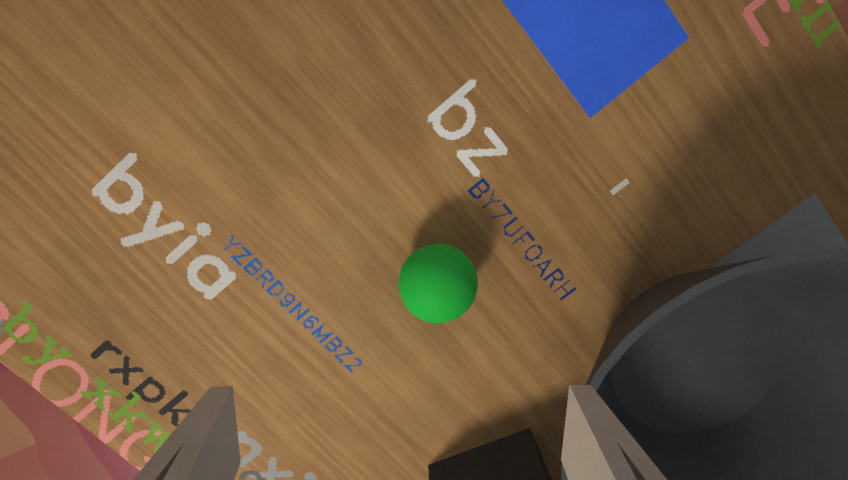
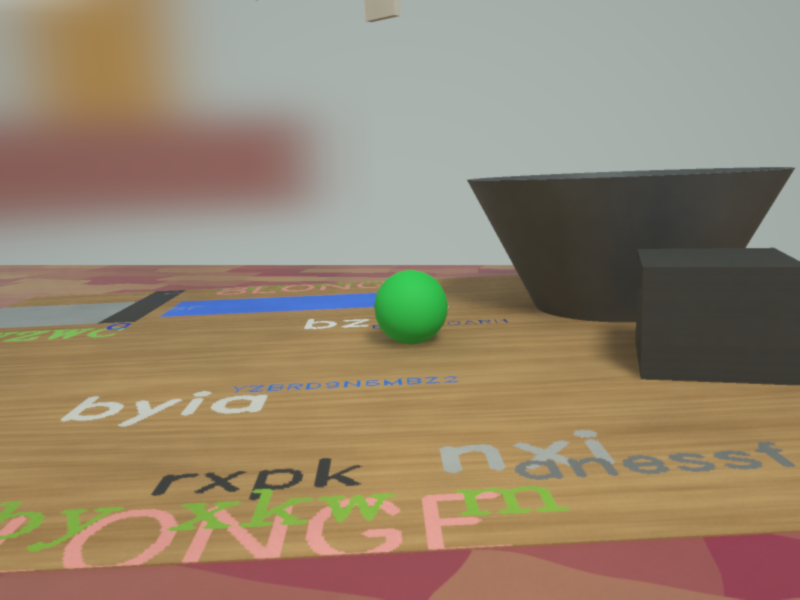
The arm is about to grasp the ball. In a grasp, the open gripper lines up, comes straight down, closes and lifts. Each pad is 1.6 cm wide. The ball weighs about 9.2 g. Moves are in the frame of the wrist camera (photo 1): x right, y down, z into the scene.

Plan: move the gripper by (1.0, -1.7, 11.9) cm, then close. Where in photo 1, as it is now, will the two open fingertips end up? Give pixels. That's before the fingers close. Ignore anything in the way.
(360, 283) and (516, 284)

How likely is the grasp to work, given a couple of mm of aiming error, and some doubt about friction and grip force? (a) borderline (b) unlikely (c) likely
a

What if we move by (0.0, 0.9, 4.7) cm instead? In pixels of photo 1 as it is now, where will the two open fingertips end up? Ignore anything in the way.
(294, 403) and (522, 401)

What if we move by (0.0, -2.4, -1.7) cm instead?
(202, 304) and (590, 304)

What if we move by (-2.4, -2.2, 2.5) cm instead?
(164, 293) and (433, 293)
